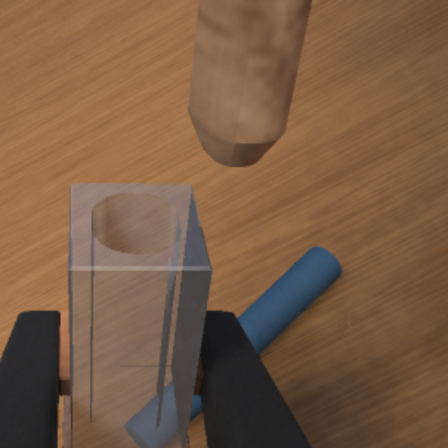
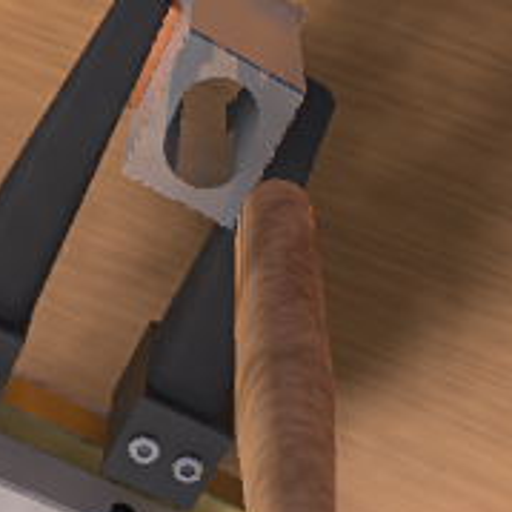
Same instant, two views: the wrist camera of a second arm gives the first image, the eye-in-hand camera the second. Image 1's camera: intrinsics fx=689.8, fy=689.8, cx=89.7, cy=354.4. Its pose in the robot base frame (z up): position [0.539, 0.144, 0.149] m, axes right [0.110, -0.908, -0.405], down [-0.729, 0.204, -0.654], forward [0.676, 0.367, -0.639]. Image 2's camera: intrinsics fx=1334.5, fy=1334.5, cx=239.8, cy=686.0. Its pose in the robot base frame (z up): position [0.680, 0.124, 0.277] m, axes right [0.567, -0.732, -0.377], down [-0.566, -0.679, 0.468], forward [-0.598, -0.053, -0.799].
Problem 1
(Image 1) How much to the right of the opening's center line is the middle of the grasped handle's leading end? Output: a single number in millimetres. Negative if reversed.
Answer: 10.7
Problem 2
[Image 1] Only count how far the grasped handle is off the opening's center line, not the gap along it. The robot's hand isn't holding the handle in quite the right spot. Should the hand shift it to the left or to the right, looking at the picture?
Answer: It should shift it to the left.
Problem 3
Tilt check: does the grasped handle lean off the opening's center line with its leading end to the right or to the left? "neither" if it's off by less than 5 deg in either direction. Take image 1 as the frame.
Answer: neither
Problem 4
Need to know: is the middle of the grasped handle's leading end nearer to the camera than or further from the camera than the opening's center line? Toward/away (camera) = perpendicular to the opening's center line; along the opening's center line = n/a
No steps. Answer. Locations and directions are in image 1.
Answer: Nearer
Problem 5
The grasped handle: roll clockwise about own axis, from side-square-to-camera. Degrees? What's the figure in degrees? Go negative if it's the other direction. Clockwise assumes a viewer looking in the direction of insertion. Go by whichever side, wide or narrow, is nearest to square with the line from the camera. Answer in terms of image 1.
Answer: -29
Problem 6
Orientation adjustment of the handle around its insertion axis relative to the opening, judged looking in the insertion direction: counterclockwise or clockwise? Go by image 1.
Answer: clockwise
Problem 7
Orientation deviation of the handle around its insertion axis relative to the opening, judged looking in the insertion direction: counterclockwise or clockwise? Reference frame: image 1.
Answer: counterclockwise
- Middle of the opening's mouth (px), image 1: [135, 221]
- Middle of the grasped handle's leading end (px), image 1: [230, 152]
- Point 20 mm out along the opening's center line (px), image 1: [144, 63]
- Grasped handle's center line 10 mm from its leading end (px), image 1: [243, 64]
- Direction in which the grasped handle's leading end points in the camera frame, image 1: [-0.01, 0.75, 0.67]
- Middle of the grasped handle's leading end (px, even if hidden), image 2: [272, 217]
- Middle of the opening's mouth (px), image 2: [211, 134]
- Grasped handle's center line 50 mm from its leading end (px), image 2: [284, 401]
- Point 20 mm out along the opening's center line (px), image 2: [209, 189]
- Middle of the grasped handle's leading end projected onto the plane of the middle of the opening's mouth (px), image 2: [270, 187]
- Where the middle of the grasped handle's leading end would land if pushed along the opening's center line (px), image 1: [218, 232]
